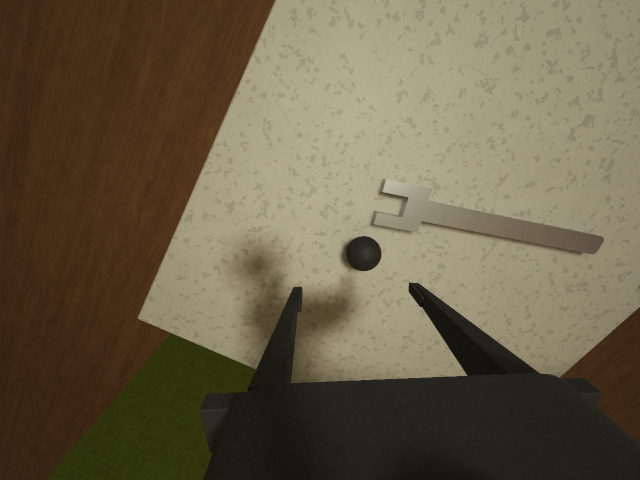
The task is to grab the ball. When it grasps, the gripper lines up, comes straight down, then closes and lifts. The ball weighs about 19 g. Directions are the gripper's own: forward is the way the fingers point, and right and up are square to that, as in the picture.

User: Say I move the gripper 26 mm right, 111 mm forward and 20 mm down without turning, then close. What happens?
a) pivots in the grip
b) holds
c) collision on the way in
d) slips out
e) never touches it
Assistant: b

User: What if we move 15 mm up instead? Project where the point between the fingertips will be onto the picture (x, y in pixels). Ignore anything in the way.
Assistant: [356, 267]

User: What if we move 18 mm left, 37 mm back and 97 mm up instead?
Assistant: [329, 109]

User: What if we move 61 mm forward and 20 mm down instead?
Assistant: [344, 275]

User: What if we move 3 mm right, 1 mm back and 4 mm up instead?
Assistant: [360, 283]
